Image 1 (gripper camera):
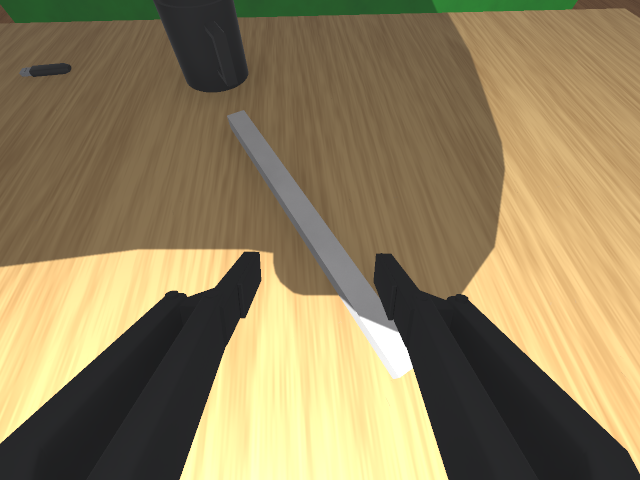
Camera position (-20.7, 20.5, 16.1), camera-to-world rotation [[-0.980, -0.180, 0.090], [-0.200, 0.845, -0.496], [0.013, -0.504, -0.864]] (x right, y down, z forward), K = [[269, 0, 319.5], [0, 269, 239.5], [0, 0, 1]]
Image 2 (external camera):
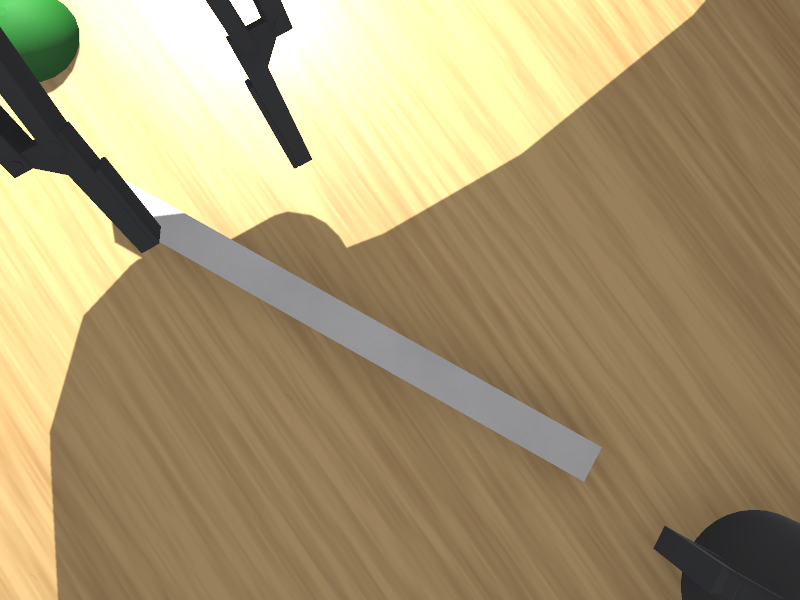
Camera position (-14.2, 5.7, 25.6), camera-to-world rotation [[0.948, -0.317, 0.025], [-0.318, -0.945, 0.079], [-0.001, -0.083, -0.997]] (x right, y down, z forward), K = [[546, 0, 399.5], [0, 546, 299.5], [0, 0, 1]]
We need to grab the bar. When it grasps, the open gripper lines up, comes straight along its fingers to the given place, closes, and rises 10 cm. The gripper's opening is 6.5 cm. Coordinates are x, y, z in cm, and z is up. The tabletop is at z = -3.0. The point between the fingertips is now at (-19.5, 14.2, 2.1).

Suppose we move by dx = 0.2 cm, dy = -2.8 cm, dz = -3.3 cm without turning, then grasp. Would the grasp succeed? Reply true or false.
false

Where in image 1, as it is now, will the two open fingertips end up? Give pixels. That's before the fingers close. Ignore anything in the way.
(277, 250) and (366, 252)

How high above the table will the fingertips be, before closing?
1.7 cm

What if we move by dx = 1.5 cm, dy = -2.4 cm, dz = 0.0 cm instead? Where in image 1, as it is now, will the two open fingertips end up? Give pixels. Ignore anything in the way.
(249, 227) and (354, 229)

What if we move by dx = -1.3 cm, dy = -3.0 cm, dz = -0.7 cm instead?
(296, 233) and (397, 235)

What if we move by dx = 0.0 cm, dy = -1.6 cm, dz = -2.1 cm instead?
(273, 258) and (370, 259)

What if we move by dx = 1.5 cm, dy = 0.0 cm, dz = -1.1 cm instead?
(239, 269) and (346, 270)
